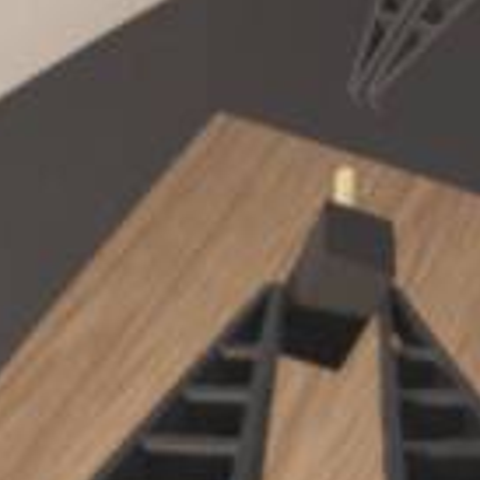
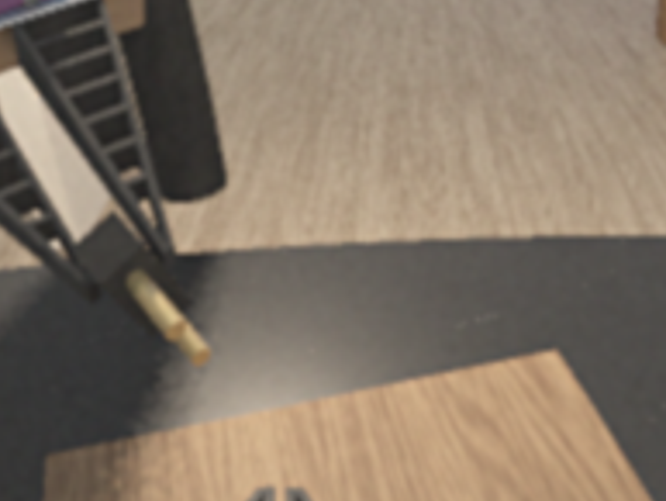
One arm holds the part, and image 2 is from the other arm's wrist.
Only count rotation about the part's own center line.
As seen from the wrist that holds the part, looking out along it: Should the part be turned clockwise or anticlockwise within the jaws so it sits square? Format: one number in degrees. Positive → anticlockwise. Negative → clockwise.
23

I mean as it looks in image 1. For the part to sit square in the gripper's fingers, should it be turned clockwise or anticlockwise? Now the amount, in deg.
Anticlockwise, 23 deg

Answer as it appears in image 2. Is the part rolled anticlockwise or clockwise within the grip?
Anticlockwise
